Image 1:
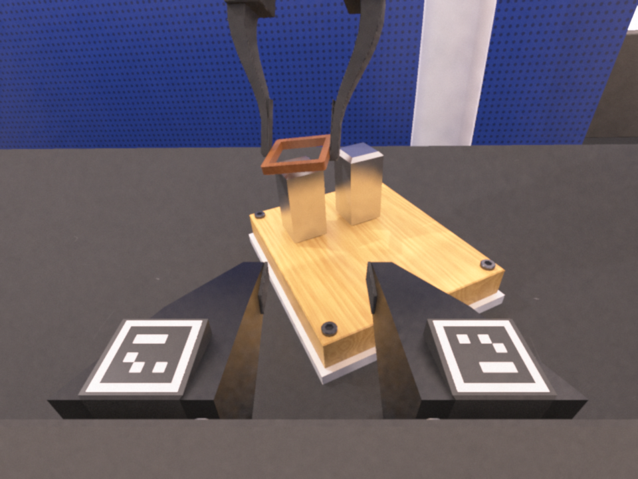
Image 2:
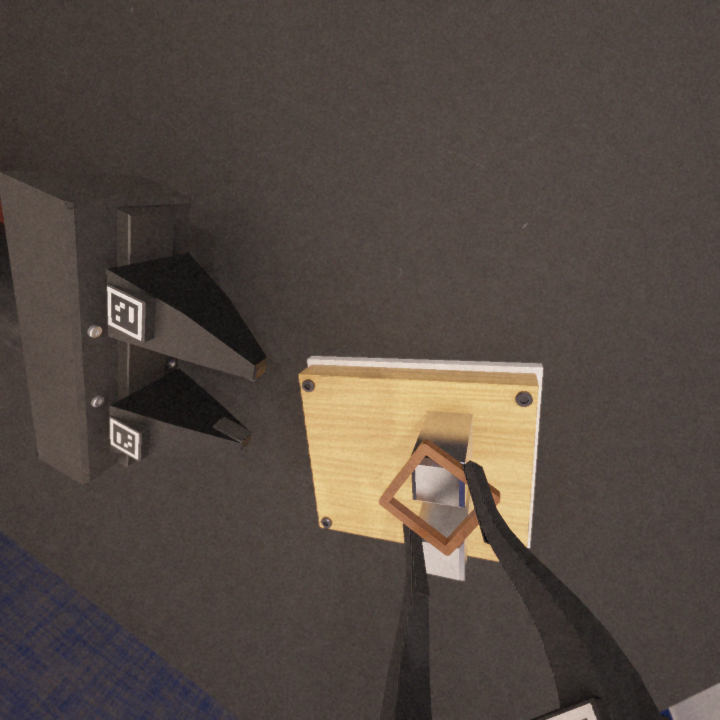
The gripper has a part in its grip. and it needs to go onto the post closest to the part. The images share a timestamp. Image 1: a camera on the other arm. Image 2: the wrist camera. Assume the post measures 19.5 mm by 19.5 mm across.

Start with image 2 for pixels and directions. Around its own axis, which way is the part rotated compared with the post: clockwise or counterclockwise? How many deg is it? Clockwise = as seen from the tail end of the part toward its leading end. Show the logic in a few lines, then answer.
Across its leading end, its midline runs from [402, 467] to [474, 522]
Matched to the post, that would run from [395, 488] to [483, 500]
So it's rolled about 34° clockwise
=> Clockwise, 34 degrees

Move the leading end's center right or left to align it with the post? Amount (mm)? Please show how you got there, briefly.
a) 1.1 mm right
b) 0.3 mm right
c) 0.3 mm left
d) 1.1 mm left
Leading end at [437, 494], post at [436, 485]
Gap along the axis ≈ 2.5 mm
Pushed straight on, it lands at [438, 490]
Its miss has a component of 3.1 px right
Scale that way ≈ 2.85 px/mm
Offset = 3.1 / 2.85 = 1.1 mm
=> d

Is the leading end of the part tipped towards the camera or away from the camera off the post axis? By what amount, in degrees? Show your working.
If it were straight, the part would be seen about 39° from end-on
It's seen about 32° from end-on
Its tail end leans 39 - 32 = 7° towards the camera, so its leading end points away from the camera
=> Away, 7 degrees

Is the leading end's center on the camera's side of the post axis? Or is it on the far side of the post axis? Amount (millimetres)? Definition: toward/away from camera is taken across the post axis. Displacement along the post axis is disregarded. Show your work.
Image 2: leading end at [437, 494], post at [436, 485]
Image 1: leading end at [300, 158], post at [297, 164]
Let g be the gap along the axis, d the offset away from image 2's camera, and s the offset to the right in image 2
s ≈ 1.1 mm
In image 2 it looks 2.9 mm out along the axis: 0.61 g + 0.79 d = 2.9
In image 1 it looks 2.8 mm out along the axis: 0.92 g + 0.05 d + 0.39 s = 2.8
Solving: g = 2.5 mm, d = 1.8 mm
=> Far side, 1.8 mm

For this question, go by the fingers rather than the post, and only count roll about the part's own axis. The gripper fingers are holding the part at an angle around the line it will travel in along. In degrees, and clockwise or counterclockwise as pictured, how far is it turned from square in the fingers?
5 degrees, counterclockwise

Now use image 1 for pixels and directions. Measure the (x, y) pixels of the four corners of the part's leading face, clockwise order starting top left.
[278, 147], [334, 142], [325, 170], [262, 175]

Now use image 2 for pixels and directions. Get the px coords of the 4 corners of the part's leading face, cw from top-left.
[425, 437], [502, 492], [449, 549], [380, 496]

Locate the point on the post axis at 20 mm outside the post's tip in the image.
[427, 523]

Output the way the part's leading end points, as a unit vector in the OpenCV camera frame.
[0.33, -0.21, 0.92]

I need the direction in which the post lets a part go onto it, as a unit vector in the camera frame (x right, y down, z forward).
[0.33, -0.33, 0.89]

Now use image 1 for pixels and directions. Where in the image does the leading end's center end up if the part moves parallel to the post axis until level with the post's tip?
[300, 162]

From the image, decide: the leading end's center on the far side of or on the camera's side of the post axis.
Far side

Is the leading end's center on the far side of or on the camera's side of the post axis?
Far side
